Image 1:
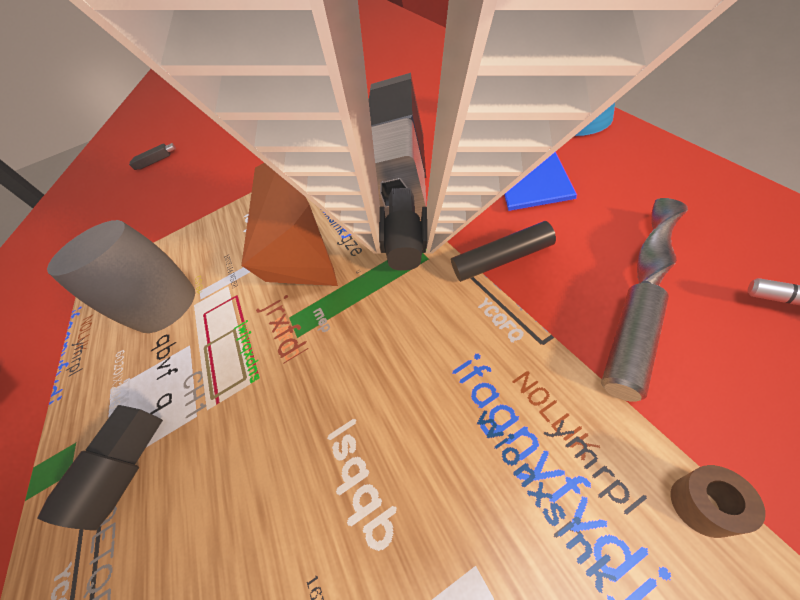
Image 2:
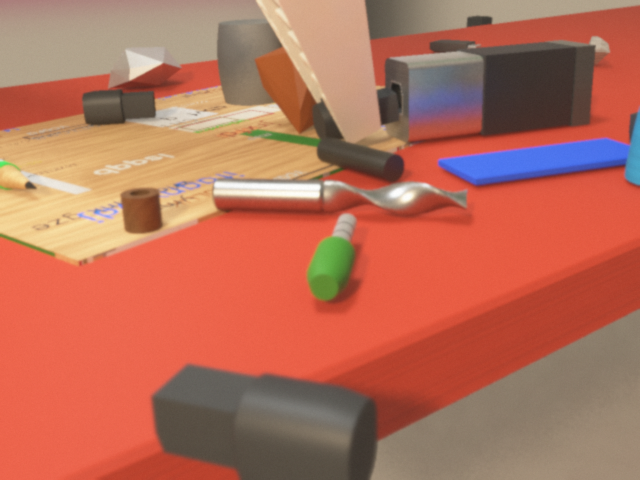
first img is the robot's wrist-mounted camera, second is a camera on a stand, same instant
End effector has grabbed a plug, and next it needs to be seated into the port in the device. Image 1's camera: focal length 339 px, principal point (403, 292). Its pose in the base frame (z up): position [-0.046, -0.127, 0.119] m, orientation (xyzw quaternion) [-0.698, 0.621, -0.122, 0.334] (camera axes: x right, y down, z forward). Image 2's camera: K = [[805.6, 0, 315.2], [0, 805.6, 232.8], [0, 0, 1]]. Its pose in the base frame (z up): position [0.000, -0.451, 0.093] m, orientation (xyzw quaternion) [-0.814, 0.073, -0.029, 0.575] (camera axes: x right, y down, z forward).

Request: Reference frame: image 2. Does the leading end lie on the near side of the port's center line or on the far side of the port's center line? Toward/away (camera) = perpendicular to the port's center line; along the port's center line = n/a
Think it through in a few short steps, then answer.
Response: Image 2: leading end at (392, 102), port at (395, 97)
Image 1: leading end at (401, 198), port at (394, 192)
Let g be the gap along the axis, d the offset away from image 2's camera, and s the offset downward in image 2
s ≈ 2.4 mm
In image 2 it looks 1.8 mm out along the axis: 0.9 g + 0.43 d = 1.8
In image 1 it looks 3.6 mm across the axis (right is positive): -0.88 d + 0.47 s = 3.6
Solving: g = 3.3 mm, d = -2.8 mm
=> Near side
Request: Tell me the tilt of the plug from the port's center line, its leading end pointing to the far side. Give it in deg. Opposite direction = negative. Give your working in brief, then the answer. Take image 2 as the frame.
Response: If it were straight, the plug would be seen about 65° from end-on
It's seen about 67° from end-on
Its rear end leans 67 - 65 = 2° to the far side, so its leading end points to the near side
=> -2
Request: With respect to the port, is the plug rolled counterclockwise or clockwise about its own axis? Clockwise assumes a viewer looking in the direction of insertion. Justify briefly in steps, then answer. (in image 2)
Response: Across its leading end, its midline runs from (392, 90) to (393, 115)
Matched to the port, that would run from (390, 89) to (394, 116)
So it's rolled about 14° clockwise
=> Clockwise
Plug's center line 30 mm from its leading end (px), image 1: (403, 243)
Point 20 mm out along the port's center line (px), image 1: (393, 217)
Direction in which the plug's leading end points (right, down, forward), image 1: [-0.04, -0.86, 0.52]
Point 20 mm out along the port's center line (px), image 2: (358, 101)
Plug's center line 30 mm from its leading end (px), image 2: (336, 118)
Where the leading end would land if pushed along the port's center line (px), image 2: (398, 102)
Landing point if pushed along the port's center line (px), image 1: (401, 194)
